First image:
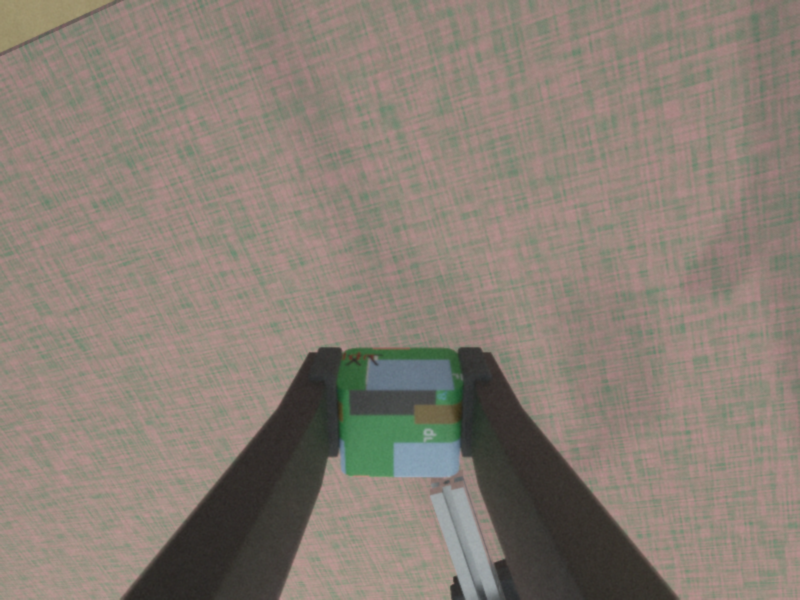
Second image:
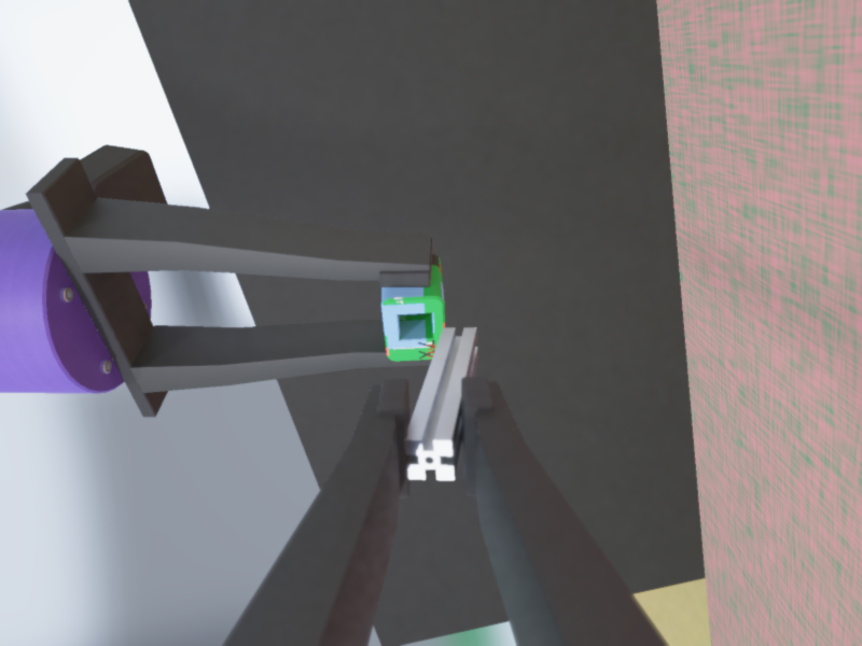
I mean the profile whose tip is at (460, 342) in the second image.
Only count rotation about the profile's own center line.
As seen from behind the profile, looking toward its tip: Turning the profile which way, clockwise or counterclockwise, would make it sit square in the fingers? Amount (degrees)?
Clockwise, 3°
